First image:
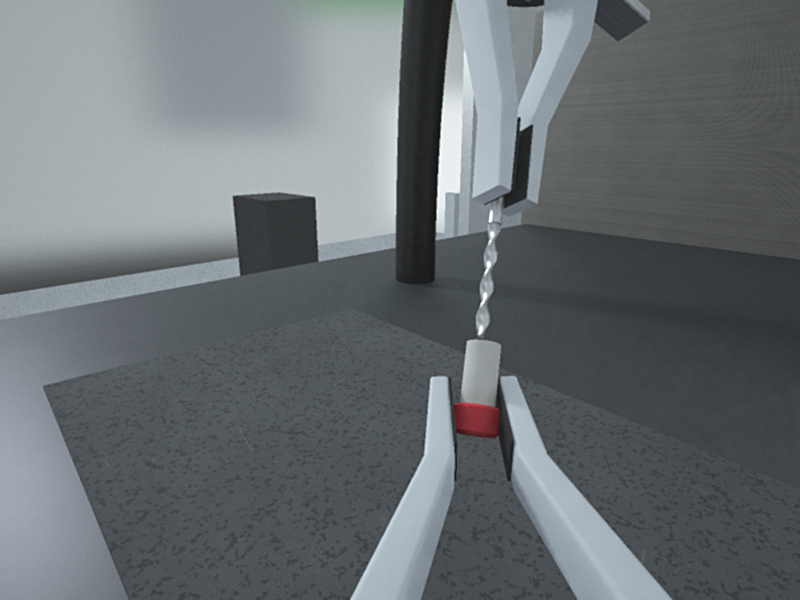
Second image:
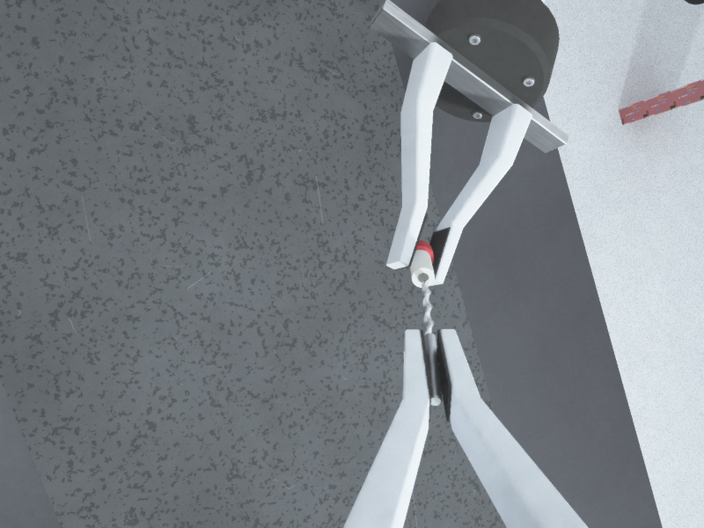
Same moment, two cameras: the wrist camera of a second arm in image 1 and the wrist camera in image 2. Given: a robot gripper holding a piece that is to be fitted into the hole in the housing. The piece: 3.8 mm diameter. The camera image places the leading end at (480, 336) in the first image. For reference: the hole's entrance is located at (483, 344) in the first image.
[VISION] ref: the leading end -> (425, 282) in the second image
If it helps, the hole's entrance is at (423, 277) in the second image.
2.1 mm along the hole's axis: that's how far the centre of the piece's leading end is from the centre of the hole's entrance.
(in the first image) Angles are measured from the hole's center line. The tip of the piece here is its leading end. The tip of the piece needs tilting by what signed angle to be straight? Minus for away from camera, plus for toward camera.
-3°
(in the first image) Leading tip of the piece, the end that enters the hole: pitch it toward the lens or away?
Away
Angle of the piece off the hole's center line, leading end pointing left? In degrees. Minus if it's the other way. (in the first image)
+1
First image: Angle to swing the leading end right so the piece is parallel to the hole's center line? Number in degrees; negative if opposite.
+1
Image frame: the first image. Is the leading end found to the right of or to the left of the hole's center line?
Left
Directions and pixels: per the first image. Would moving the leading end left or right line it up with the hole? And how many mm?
Right, 1.1 mm
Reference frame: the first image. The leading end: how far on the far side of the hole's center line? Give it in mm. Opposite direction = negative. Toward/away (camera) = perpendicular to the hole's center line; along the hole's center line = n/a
+0.4
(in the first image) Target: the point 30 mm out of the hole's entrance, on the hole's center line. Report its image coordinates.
(494, 241)
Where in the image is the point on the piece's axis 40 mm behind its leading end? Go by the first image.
(496, 208)
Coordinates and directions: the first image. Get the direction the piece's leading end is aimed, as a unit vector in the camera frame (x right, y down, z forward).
[-0.17, 0.93, -0.33]
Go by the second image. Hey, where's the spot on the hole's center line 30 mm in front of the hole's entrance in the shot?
(431, 321)
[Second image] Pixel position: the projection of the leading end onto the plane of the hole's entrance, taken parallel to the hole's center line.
(424, 280)
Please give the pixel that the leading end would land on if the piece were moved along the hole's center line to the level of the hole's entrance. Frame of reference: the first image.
(479, 343)
